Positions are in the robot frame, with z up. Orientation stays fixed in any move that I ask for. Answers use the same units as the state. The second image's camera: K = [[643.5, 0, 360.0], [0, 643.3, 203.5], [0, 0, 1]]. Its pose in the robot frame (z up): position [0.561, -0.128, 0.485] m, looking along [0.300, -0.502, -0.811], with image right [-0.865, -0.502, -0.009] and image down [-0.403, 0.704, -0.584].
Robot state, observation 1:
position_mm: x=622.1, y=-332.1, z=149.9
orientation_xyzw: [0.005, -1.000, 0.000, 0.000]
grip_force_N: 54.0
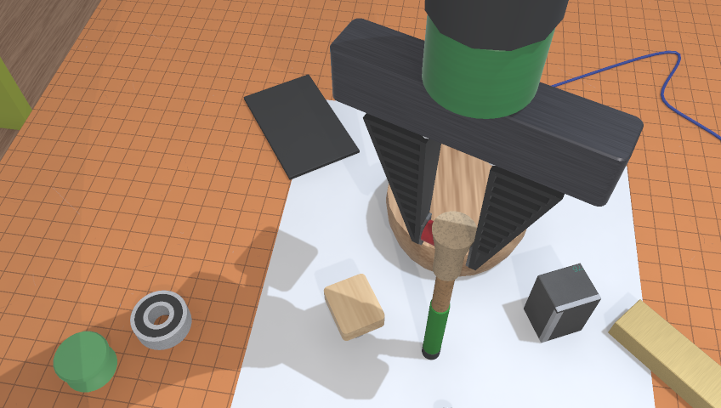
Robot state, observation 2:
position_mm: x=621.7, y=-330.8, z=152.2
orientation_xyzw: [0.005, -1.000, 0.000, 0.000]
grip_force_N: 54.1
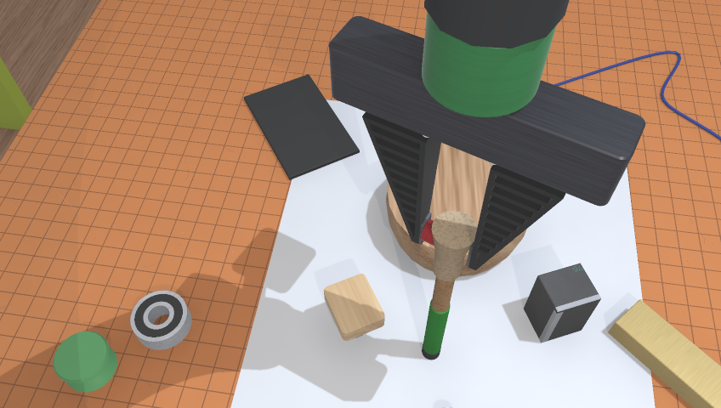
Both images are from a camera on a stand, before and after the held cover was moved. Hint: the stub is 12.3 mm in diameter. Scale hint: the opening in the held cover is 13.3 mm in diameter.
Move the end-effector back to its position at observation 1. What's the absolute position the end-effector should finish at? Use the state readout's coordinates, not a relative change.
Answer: x=622.1, y=-332.1, z=149.9
